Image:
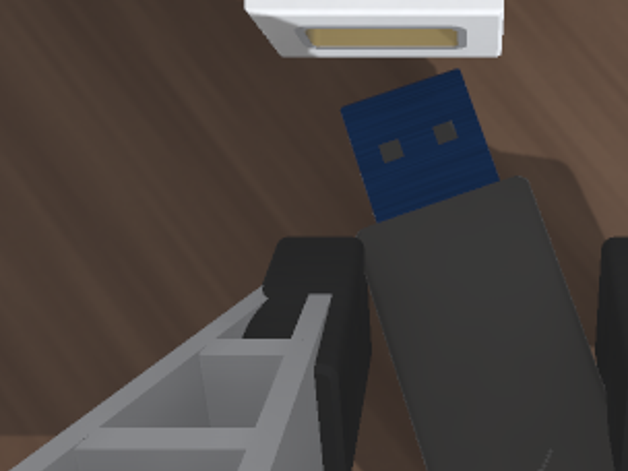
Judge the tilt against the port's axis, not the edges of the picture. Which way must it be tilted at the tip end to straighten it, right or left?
right

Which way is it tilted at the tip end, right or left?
left

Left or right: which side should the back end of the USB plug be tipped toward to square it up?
Left

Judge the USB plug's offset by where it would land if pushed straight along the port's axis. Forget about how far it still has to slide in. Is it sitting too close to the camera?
No

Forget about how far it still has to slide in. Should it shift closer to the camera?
Yes

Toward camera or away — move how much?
11.2 mm toward the camera.

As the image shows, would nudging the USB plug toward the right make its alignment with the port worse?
Yes

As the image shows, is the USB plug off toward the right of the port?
Yes

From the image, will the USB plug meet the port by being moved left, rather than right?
Yes

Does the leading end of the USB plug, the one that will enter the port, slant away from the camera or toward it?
away

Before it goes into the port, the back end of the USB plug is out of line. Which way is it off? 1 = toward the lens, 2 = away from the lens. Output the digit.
1
